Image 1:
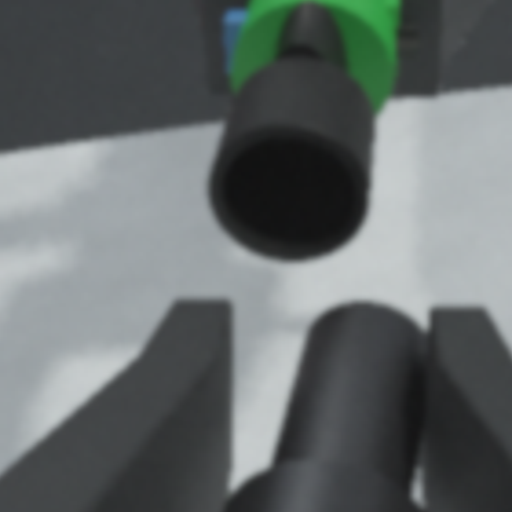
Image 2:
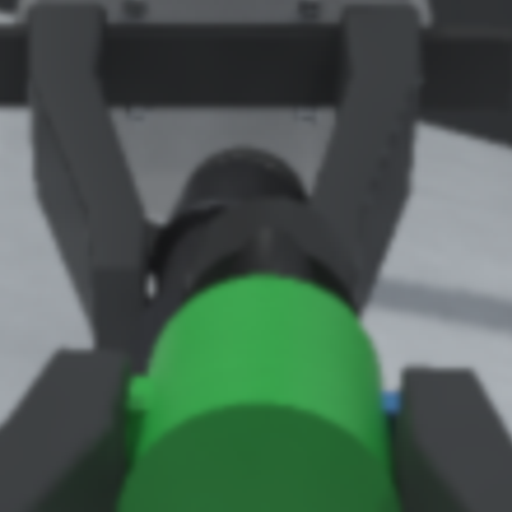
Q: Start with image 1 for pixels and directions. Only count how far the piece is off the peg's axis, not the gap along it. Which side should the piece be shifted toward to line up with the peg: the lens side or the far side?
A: the far side

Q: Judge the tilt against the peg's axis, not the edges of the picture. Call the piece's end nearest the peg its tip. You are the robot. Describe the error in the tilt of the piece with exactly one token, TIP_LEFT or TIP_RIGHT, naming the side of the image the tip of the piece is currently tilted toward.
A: TIP_RIGHT

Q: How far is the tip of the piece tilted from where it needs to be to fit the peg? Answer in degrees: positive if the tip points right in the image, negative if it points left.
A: +5°

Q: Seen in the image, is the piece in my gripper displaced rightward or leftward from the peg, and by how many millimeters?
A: Leftward, 15.2 mm

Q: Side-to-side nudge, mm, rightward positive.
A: 15.2 mm

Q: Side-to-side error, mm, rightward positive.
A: -15.2 mm
